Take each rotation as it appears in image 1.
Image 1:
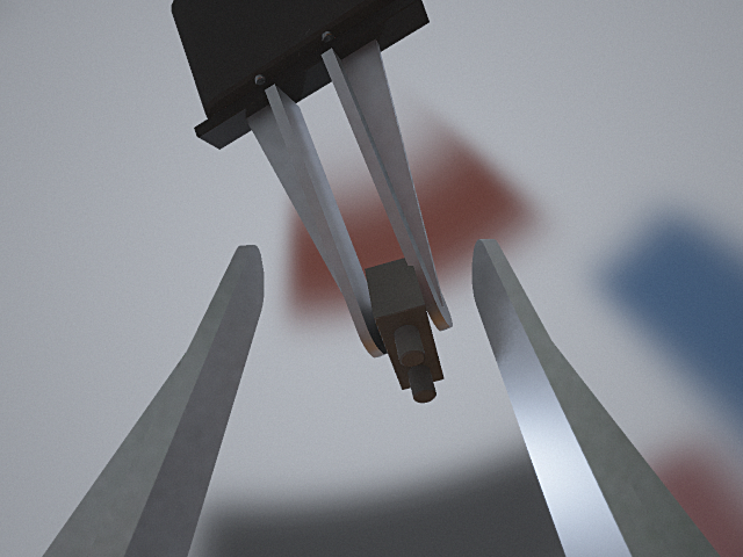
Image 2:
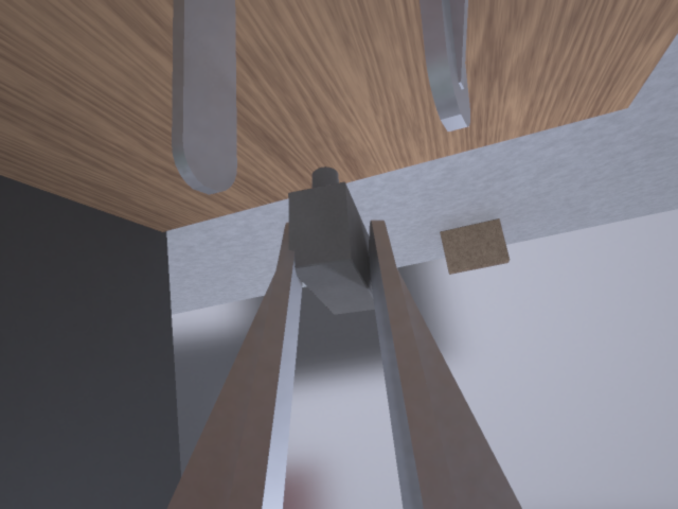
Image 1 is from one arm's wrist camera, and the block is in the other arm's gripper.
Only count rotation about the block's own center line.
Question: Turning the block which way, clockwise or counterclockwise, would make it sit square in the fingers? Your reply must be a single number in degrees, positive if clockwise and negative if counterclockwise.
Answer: -14
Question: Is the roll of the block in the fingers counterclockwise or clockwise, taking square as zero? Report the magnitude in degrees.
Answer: clockwise, 14°
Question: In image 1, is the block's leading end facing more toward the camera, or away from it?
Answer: toward
